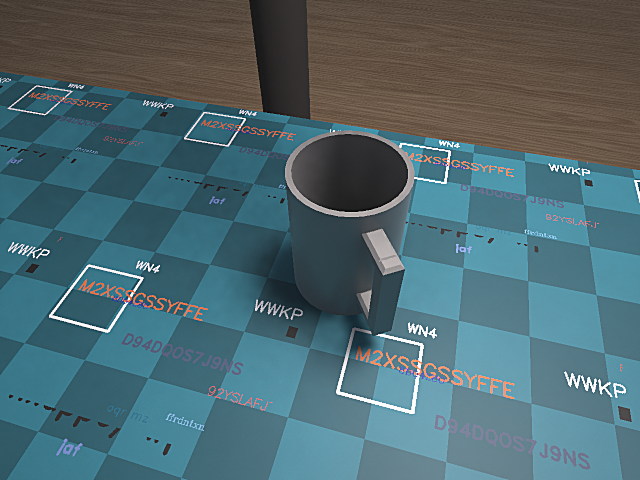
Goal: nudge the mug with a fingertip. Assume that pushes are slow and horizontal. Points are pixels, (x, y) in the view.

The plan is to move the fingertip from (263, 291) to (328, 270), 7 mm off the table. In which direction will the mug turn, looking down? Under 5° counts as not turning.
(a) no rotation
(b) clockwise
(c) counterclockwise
b
